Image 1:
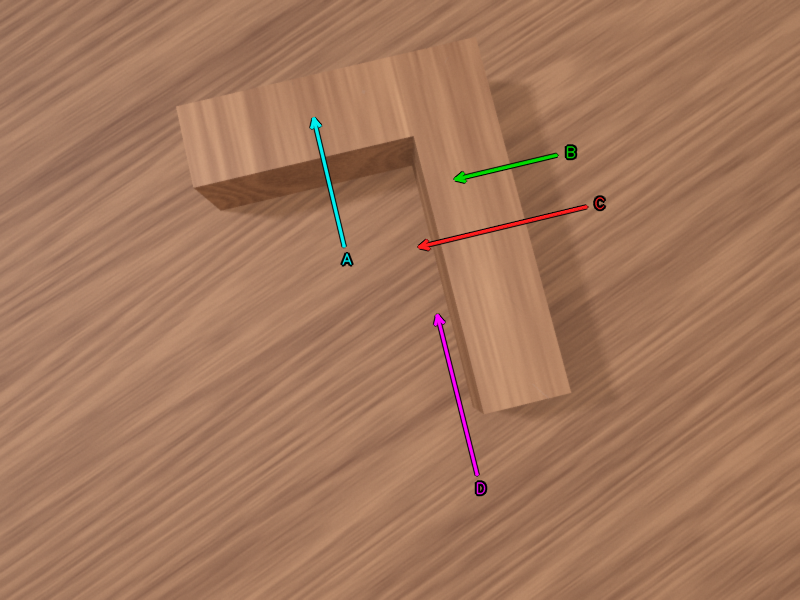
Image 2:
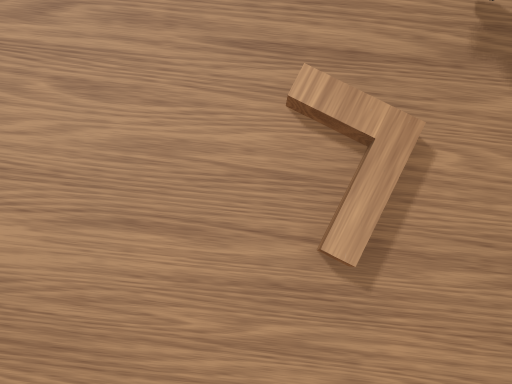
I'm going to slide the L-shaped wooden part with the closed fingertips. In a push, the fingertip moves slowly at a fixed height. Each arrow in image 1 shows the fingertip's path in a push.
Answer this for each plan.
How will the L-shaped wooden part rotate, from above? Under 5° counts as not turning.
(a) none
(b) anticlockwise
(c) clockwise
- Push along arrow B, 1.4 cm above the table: a
